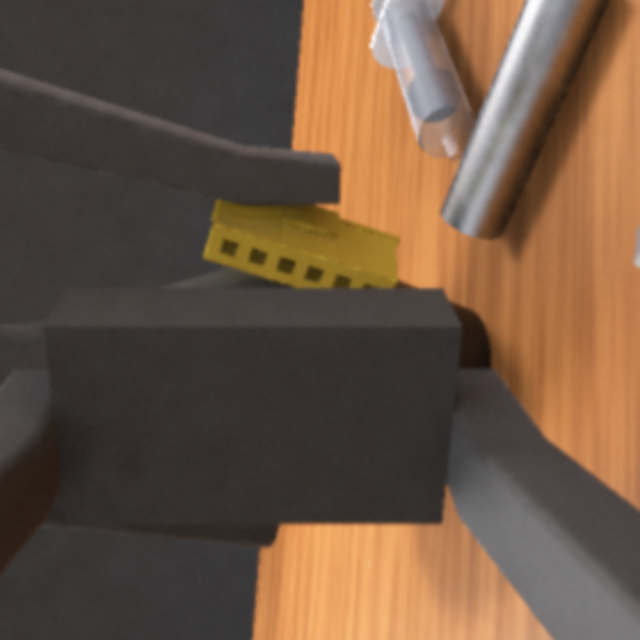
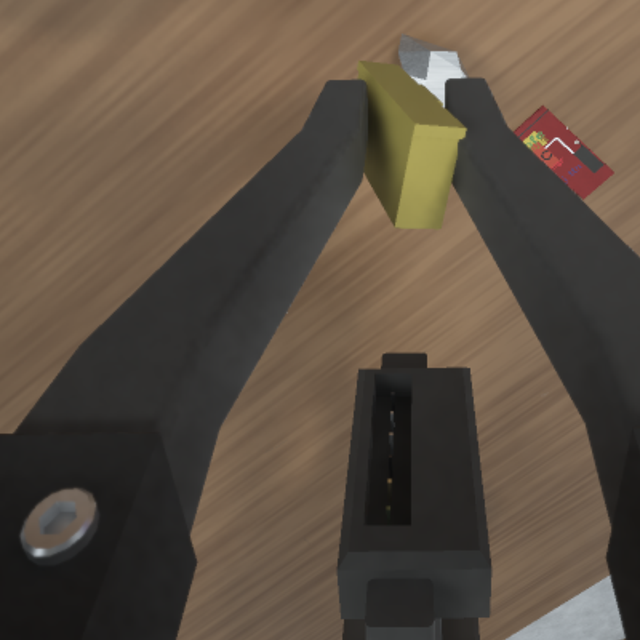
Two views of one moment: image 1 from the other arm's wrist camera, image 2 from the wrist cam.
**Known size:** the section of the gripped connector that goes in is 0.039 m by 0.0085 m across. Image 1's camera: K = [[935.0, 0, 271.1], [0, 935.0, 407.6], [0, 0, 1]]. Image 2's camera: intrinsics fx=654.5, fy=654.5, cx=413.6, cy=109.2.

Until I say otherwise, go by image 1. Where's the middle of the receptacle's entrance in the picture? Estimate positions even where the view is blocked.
x=267, y=410
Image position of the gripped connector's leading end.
x=299, y=270
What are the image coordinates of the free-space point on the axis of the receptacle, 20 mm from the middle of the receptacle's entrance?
x=267, y=355
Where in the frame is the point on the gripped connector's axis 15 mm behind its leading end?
x=304, y=235
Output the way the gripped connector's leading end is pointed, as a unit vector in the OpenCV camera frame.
[-0.09, 0.62, -0.78]
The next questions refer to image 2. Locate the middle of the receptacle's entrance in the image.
x=390, y=439
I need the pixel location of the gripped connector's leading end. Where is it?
x=387, y=181
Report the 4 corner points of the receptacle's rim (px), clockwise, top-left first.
x=374, y=373, x=411, y=373, x=411, y=525, x=363, y=525
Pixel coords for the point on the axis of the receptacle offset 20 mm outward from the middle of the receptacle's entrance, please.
x=387, y=369
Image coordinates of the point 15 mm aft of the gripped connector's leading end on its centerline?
x=401, y=109
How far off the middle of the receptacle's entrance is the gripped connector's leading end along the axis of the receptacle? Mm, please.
61.0 mm
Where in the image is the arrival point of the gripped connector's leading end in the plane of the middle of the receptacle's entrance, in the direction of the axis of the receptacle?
x=395, y=416
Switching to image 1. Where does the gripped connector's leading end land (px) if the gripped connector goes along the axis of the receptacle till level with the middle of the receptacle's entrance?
x=311, y=404
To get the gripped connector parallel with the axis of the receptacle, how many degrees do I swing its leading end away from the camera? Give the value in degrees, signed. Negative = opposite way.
-11
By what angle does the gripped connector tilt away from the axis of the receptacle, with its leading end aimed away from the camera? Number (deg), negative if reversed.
11
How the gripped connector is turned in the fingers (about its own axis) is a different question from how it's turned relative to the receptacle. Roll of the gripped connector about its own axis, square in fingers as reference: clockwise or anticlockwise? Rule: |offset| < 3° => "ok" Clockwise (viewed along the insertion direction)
anticlockwise
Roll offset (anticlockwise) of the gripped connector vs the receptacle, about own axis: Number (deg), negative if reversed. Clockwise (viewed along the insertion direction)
17
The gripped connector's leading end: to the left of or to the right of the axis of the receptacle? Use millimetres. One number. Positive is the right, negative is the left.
6.5
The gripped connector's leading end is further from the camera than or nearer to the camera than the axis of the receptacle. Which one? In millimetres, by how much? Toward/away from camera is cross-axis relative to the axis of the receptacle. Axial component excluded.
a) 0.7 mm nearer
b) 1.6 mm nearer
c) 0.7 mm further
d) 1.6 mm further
a
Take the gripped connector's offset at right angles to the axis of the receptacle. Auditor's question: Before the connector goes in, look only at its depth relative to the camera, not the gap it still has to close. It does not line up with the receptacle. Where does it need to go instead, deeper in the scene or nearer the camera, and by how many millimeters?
Deeper in the scene, 0.7 mm
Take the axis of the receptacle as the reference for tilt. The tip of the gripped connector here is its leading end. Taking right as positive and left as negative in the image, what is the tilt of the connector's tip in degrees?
-6°
